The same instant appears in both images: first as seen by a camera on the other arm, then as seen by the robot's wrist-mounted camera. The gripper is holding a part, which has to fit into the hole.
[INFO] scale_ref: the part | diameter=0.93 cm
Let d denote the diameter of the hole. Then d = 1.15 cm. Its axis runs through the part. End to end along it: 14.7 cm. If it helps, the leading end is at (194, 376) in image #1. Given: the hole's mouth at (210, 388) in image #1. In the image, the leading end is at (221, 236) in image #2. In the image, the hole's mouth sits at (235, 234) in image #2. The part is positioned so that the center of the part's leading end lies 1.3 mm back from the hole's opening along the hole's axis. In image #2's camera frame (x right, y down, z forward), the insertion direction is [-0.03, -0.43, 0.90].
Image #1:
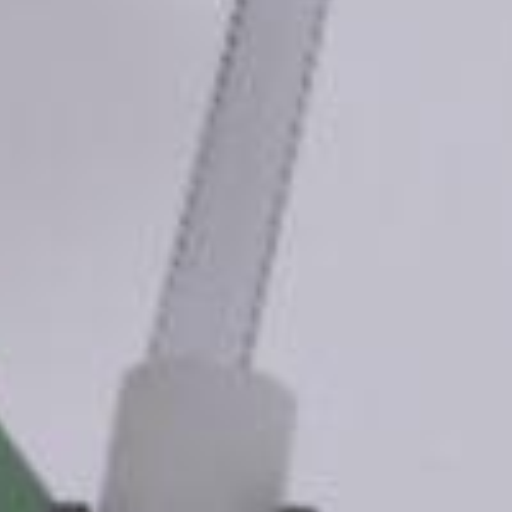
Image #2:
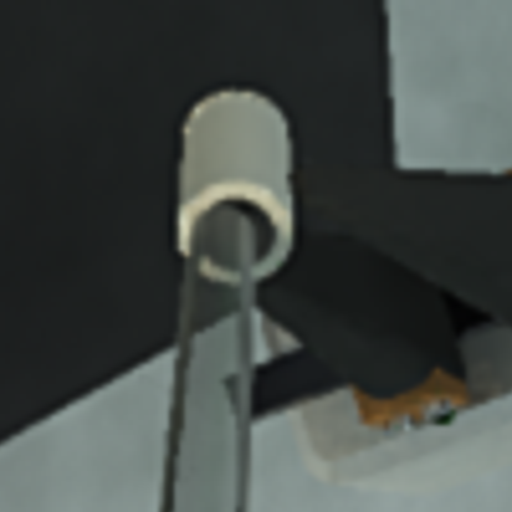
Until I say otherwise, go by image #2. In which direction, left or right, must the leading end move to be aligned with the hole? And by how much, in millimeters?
Right, 2 mm
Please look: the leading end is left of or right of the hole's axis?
Left
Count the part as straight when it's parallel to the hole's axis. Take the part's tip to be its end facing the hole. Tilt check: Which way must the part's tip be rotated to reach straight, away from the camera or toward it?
The tip must be rotated 8° toward the camera.
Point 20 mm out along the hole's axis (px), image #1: (242, 186)
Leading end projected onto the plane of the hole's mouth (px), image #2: (221, 232)
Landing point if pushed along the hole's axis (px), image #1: (192, 390)
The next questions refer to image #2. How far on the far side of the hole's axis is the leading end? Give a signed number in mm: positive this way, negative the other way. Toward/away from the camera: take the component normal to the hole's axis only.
0
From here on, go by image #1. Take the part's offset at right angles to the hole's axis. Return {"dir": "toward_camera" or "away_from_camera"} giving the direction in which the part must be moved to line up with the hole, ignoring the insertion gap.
{"dir": "toward_camera"}
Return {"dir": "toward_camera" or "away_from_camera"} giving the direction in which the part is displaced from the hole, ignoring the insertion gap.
{"dir": "away_from_camera"}
